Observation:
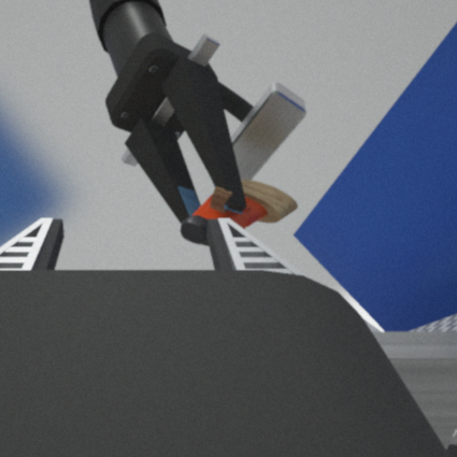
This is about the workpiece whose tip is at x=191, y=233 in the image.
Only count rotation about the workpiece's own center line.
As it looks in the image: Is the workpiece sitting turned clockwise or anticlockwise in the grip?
Anticlockwise
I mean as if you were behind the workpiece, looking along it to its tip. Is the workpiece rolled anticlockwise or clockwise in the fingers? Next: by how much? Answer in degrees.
Clockwise, 24.2 degrees
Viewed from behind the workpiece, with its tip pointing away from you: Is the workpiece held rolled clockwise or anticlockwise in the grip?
Clockwise
